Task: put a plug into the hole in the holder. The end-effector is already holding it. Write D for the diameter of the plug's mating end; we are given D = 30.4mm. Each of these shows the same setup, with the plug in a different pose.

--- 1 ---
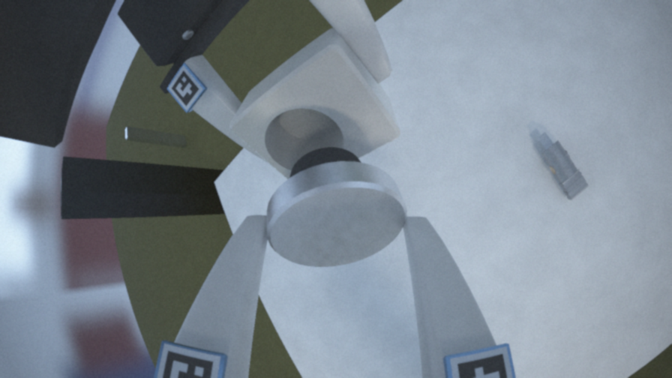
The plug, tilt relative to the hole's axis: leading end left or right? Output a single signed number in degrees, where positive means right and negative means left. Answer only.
-10
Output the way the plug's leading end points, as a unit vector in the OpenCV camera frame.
[-0.17, -0.72, 0.67]

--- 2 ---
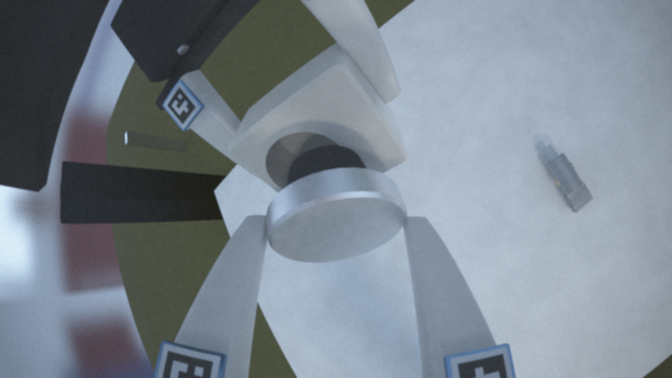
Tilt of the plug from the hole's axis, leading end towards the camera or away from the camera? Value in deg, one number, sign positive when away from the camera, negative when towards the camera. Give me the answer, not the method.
-8
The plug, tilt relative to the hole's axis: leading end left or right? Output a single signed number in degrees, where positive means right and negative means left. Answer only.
-12
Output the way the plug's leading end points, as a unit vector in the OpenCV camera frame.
[-0.19, -0.80, 0.58]

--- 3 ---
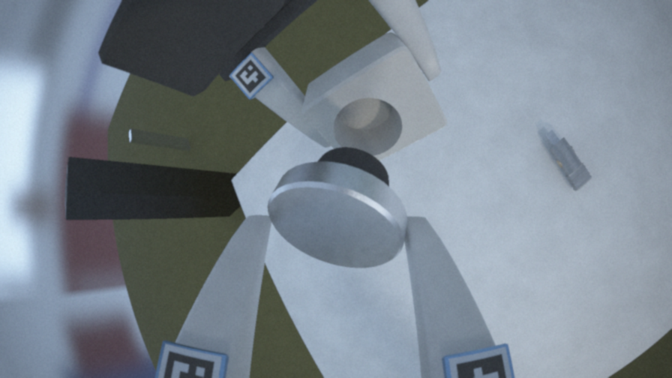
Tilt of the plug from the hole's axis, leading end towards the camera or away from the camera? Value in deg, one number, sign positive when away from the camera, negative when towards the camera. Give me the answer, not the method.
-1
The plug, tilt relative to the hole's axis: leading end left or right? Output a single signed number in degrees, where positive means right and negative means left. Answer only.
16
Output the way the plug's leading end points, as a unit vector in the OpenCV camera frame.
[0.28, -0.72, 0.64]

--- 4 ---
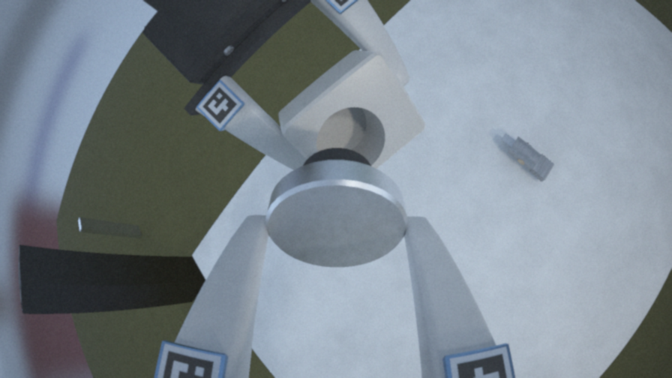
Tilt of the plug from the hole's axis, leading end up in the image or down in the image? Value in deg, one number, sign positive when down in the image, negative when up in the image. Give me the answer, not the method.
-15
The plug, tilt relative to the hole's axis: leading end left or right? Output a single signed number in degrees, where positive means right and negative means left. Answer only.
14
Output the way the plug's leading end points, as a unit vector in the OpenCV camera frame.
[0.01, -0.70, 0.71]

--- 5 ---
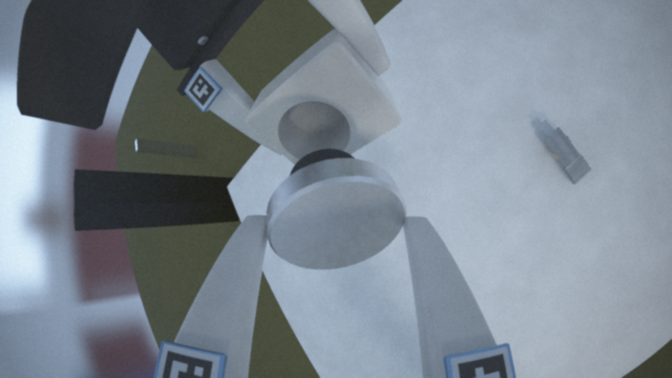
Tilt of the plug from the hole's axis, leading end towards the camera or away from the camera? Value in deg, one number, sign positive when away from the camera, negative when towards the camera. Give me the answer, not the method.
3
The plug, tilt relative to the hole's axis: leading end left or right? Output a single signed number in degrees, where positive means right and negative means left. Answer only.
-12
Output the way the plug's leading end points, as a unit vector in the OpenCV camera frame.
[-0.20, -0.67, 0.72]
